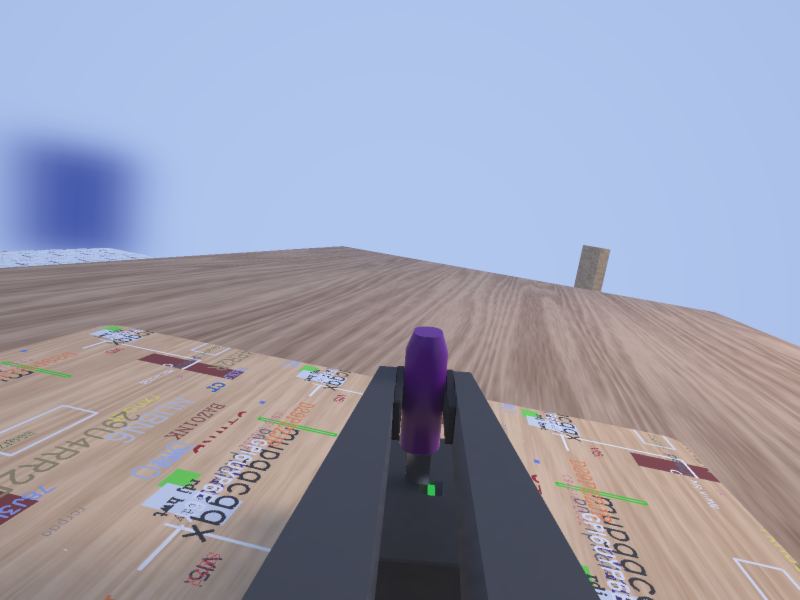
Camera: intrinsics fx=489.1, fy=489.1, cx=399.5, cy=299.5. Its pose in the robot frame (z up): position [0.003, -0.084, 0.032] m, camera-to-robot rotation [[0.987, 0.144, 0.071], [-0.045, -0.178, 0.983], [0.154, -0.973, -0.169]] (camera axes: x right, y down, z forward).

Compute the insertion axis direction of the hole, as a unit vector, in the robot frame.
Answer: [0.10, -0.01, -1.00]
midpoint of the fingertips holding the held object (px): (423, 384)
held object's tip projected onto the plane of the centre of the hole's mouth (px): (416, 480)
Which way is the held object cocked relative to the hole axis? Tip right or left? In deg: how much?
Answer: left, 0.8 degrees
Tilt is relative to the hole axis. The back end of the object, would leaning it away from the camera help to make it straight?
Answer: Yes
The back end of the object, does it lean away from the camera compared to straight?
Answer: No
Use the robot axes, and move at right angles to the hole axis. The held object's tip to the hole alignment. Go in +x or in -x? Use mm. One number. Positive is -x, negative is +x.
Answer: -4
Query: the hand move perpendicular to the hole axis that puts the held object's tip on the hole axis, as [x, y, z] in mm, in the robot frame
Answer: [4.4, -3.9, 0.5]
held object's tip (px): (416, 475)
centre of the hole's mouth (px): (431, 487)
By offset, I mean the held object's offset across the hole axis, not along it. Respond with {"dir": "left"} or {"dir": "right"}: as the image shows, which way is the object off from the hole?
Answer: {"dir": "left"}
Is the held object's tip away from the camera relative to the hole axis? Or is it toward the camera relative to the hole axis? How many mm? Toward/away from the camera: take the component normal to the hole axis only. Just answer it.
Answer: away, 3 mm
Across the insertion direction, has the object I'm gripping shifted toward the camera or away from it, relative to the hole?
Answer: It has shifted away from the camera.
